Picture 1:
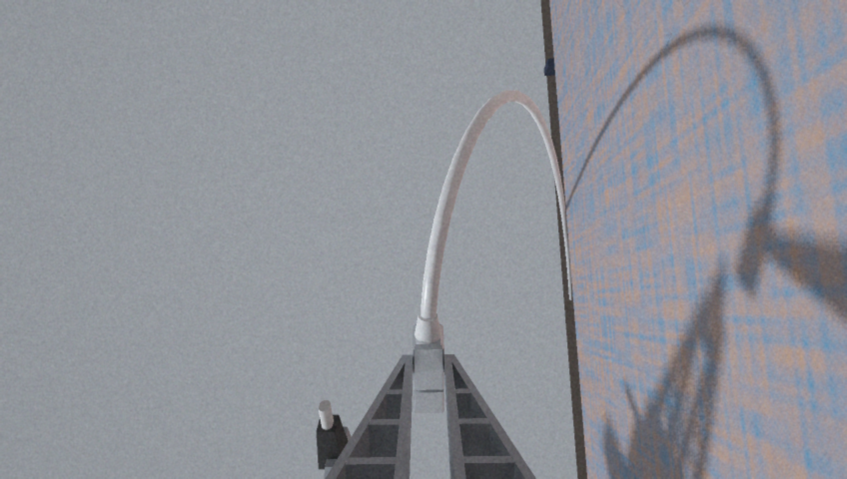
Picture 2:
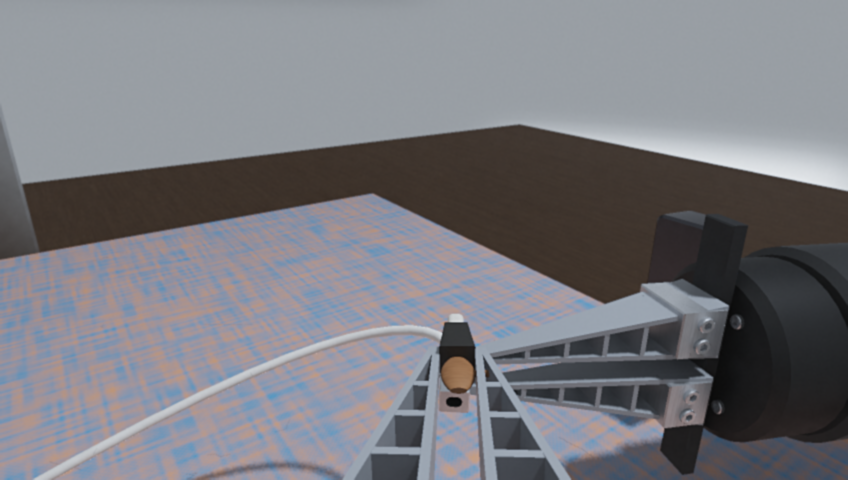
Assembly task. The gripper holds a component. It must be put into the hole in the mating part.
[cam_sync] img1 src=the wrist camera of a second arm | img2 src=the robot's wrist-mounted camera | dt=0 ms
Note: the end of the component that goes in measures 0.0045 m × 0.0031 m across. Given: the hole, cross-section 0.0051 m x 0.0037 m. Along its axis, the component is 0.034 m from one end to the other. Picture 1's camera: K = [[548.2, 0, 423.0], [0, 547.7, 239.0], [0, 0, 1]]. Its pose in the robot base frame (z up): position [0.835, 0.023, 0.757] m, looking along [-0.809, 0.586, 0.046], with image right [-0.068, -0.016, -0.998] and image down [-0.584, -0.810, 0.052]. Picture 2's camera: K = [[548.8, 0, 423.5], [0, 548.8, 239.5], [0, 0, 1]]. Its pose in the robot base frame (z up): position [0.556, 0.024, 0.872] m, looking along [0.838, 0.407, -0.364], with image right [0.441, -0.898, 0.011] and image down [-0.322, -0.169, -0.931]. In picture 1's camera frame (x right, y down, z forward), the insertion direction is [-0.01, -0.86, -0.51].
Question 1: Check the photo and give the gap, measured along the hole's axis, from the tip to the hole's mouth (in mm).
2 mm
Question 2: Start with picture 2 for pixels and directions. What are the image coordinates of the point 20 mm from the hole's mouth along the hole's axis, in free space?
(454, 445)
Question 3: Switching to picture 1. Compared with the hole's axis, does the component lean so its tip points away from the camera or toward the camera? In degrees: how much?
away, 1°
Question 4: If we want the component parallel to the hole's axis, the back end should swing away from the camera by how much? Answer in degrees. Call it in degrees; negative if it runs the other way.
1
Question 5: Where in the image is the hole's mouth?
(428, 400)
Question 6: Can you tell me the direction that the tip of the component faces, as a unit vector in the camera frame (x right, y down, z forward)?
[-0.05, -0.87, -0.50]
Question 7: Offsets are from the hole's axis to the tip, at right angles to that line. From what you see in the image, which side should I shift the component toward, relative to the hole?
The right
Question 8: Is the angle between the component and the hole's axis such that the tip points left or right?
left
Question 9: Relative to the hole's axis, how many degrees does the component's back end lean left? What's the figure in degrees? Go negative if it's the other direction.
-2
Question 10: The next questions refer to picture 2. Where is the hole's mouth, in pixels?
(454, 402)
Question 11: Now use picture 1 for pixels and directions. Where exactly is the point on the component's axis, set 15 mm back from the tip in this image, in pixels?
(331, 442)
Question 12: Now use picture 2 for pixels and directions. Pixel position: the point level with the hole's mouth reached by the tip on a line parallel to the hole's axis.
(455, 314)
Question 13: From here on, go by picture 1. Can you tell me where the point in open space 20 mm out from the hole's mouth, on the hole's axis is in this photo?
(429, 448)
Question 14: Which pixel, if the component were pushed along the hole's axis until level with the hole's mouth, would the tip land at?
(323, 399)
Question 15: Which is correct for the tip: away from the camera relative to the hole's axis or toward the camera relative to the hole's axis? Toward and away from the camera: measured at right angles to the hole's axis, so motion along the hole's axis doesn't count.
away
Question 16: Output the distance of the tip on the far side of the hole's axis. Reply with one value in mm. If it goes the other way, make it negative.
5
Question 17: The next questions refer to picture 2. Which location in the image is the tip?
(455, 318)
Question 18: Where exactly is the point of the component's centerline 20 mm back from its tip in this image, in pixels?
(457, 356)
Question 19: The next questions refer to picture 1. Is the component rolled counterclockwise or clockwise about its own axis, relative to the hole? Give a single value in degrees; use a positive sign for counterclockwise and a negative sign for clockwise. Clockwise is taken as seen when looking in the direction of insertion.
3
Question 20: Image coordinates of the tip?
(324, 405)
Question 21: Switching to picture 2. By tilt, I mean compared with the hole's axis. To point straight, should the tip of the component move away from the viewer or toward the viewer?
away
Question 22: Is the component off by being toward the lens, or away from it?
Toward the lens, 29 mm.
